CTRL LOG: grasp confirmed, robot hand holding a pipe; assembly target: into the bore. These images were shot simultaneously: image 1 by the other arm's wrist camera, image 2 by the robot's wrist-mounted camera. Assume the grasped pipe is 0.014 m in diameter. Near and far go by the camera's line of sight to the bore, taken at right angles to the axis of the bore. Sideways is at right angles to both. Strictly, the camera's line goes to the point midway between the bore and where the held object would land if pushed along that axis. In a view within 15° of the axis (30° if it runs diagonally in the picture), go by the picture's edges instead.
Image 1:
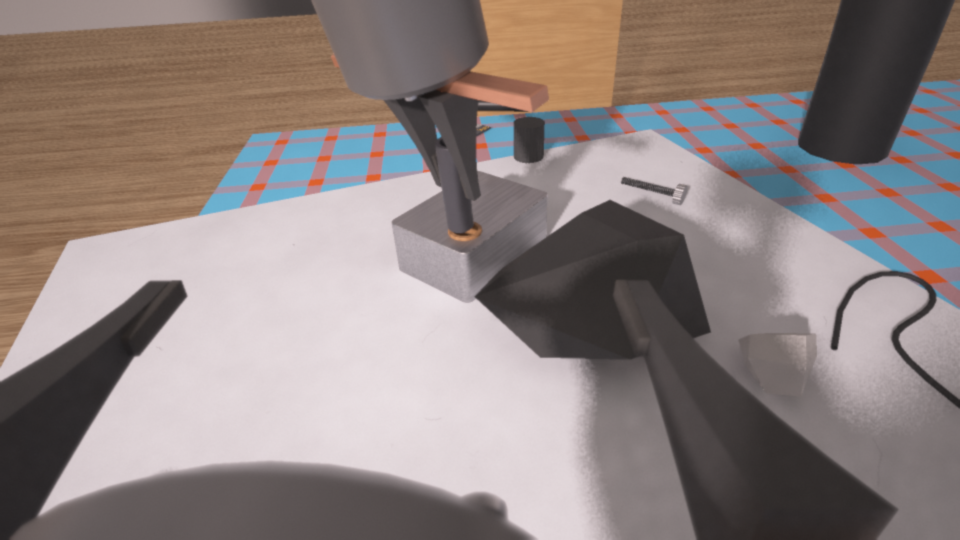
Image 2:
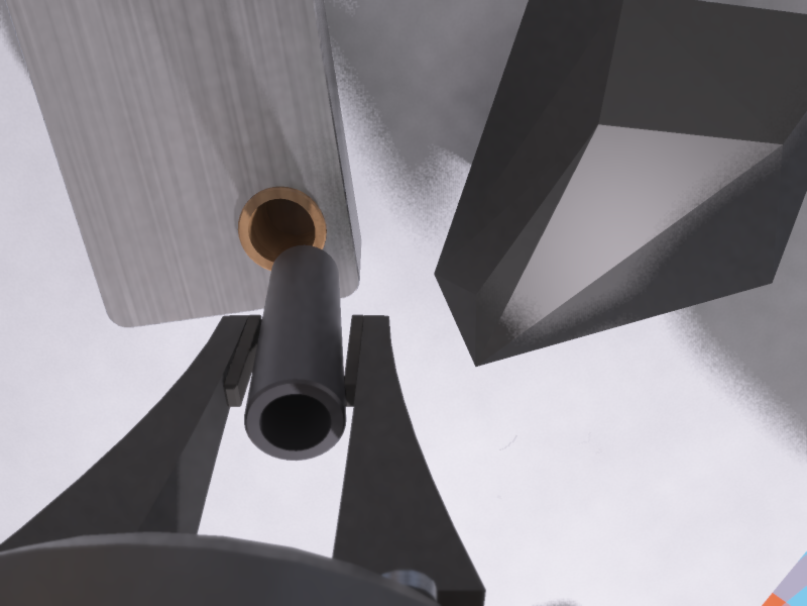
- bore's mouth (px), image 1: (464, 229)
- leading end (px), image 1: (460, 224)
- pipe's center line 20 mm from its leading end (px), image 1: (456, 193)
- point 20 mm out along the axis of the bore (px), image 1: (462, 196)
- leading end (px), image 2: (305, 276)
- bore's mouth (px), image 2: (281, 231)
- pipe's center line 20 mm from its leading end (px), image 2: (302, 322)
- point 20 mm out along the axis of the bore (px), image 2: (267, 258)
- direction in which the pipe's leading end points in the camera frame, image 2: [-0.11, -0.45, 0.89]
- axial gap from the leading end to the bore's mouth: 8.5 mm
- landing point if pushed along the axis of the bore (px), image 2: (308, 264)
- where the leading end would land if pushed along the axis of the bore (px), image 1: (461, 238)

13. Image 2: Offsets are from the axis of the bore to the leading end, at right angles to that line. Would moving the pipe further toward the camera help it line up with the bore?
Yes

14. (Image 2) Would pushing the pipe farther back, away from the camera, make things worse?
Yes

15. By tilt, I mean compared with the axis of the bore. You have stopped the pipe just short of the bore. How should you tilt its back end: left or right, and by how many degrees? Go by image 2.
Left, 5.8°

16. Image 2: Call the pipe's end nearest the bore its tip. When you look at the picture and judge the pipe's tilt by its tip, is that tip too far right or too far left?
The tip is too far left.

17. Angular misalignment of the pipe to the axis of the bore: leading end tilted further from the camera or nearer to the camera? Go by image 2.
nearer

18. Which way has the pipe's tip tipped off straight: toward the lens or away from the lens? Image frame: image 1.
Away from the lens, by 6.7°.

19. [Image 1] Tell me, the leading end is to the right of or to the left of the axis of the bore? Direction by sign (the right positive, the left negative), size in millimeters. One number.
-2.2

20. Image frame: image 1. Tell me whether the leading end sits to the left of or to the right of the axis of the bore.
left
